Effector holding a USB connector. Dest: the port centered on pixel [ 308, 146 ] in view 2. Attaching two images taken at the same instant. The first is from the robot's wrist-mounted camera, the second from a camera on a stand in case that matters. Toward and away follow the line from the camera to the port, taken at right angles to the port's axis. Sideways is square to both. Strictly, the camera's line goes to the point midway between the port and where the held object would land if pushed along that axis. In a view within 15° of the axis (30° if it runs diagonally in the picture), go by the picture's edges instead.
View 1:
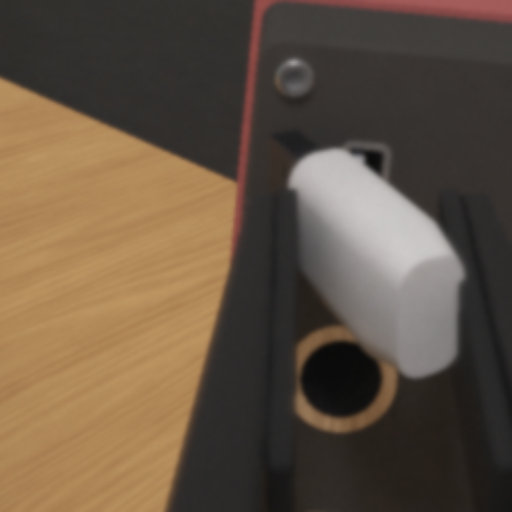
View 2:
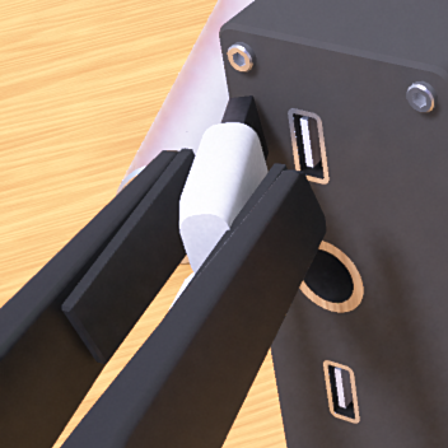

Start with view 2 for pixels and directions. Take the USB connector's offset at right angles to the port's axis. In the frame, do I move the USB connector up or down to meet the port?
down
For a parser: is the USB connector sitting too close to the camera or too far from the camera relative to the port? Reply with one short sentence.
It is too far from the camera.
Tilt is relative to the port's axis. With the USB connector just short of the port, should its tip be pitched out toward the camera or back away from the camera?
Out toward the camera
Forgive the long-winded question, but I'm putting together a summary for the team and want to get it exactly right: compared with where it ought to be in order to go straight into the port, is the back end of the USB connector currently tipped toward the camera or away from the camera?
Toward
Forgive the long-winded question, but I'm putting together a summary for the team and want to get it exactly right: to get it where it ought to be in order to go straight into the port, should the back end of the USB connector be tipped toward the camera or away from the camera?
Away
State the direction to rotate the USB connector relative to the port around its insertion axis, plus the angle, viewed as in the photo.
clockwise, 6°
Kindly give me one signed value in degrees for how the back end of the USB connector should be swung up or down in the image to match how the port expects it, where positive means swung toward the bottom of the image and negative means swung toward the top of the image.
-17°
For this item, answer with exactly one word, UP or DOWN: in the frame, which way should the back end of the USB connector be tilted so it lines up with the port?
UP
